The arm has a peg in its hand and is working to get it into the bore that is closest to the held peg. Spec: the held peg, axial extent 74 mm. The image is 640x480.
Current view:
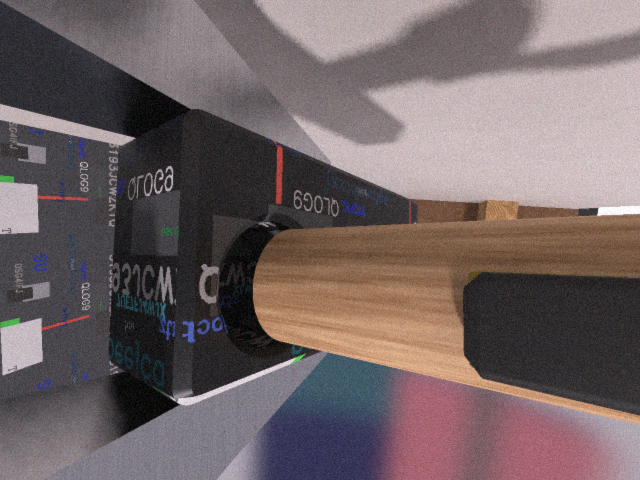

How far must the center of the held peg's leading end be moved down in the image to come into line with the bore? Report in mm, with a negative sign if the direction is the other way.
0.3

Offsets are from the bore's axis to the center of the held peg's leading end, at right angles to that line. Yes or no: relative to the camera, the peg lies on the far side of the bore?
Yes

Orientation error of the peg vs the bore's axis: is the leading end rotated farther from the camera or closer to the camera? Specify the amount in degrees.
Closer, 3°

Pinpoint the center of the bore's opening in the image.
(277, 283)

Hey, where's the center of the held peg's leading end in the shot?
(287, 283)

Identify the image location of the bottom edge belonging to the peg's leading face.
(282, 331)

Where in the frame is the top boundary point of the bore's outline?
(284, 222)

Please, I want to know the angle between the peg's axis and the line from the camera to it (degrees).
50°

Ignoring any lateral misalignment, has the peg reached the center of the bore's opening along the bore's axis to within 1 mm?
Yes

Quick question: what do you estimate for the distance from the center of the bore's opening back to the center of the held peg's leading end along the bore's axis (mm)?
0.7 mm

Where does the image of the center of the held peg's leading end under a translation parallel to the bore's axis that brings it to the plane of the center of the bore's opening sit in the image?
(285, 283)
